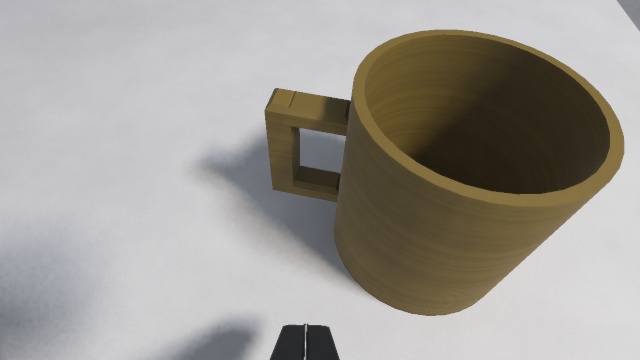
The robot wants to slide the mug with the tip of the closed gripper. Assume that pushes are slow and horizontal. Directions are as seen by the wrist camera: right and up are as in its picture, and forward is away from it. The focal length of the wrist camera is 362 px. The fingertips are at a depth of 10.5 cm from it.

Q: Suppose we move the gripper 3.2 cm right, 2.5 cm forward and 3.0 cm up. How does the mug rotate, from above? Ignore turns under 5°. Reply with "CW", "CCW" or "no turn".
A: no turn

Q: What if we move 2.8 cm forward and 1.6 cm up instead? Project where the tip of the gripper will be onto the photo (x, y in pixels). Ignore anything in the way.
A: (308, 255)

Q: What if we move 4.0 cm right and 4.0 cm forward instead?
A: (409, 289)

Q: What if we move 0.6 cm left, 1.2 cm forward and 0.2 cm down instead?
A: (289, 320)

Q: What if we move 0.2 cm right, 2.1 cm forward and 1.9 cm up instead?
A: (313, 250)

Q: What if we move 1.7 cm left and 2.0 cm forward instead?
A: (259, 307)
